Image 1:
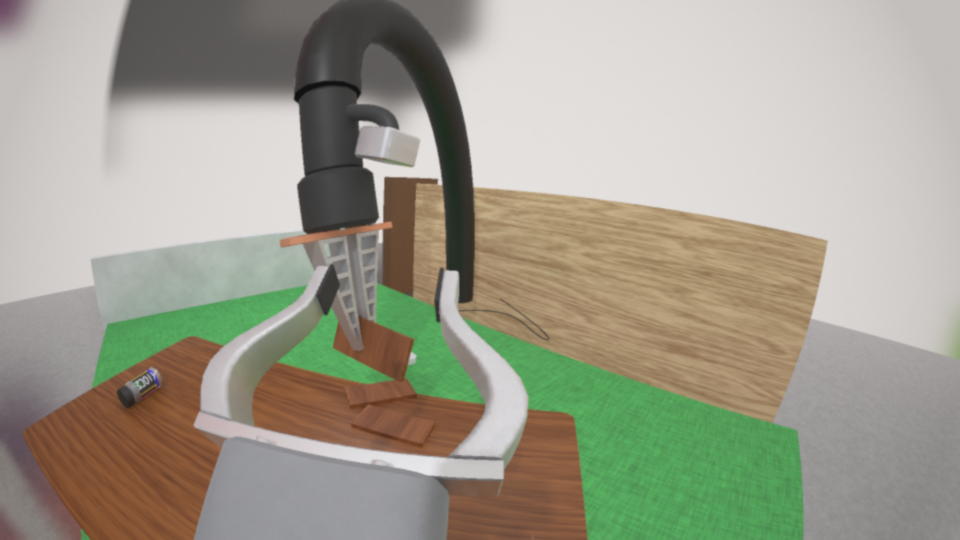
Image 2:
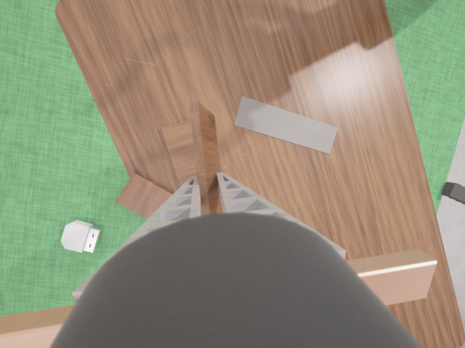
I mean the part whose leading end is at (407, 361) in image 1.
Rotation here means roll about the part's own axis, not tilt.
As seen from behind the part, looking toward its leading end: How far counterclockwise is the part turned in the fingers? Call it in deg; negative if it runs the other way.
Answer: 17

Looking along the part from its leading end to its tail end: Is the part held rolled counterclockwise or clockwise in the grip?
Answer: Clockwise

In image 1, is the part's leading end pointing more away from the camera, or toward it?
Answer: Toward
